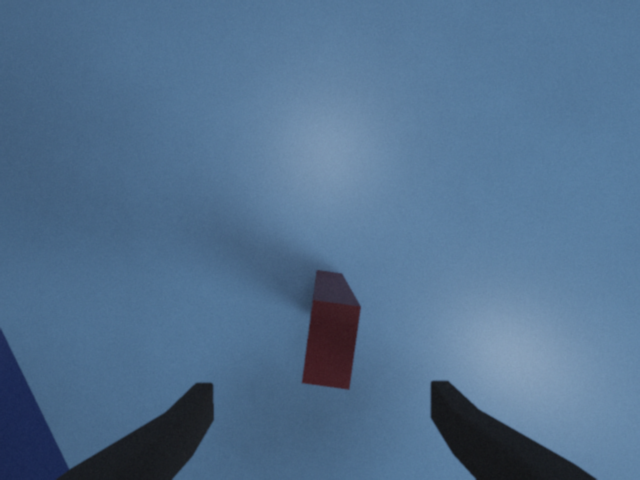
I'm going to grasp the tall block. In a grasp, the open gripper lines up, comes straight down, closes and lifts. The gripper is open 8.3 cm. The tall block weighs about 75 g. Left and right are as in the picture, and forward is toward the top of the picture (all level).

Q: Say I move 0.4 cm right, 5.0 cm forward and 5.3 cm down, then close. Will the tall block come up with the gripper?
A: No
